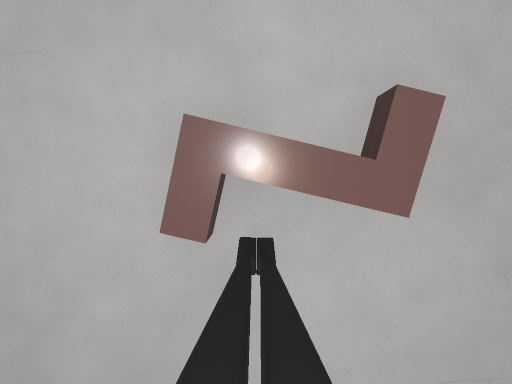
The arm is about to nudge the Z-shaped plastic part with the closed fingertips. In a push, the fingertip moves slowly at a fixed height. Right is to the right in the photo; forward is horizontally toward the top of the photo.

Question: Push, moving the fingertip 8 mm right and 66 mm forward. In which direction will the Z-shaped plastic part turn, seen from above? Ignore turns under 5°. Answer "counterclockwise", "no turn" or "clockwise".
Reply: clockwise
